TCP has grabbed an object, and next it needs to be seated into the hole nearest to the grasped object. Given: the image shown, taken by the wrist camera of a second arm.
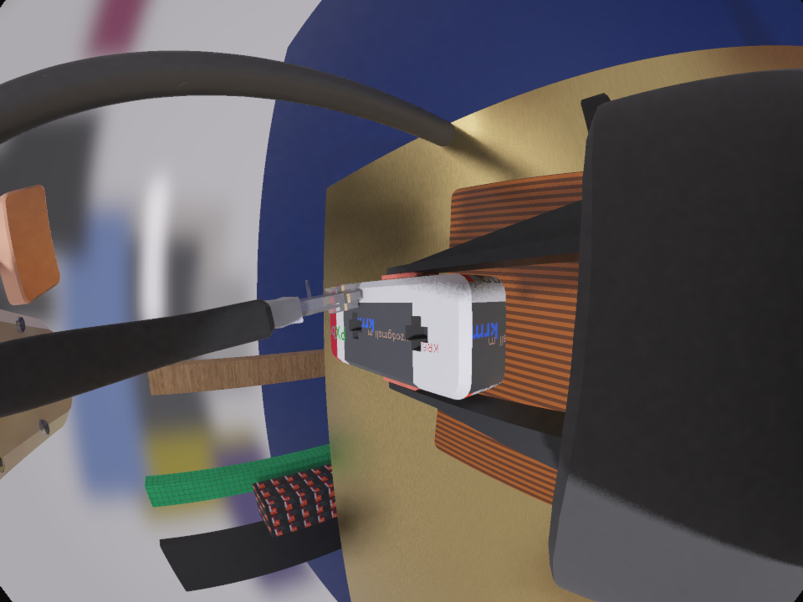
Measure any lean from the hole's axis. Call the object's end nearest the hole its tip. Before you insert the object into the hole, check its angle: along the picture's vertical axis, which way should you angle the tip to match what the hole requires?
Down

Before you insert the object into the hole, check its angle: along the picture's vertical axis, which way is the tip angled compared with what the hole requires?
Up

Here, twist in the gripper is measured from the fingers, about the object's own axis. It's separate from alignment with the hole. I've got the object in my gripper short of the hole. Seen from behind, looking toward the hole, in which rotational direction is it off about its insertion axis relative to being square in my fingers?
Clockwise

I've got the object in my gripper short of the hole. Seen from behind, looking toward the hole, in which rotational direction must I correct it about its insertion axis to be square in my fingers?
Counter-clockwise

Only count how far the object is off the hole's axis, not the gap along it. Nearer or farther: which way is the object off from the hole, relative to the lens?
Nearer

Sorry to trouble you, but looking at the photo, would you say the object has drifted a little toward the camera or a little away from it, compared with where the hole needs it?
toward

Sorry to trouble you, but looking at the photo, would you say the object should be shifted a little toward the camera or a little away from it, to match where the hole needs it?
away

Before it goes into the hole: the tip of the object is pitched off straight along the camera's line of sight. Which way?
Away from the lens

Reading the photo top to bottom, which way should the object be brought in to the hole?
Toward the bottom

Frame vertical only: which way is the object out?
Toward the top

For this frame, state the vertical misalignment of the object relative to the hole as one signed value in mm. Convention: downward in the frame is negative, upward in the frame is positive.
+10.3 mm
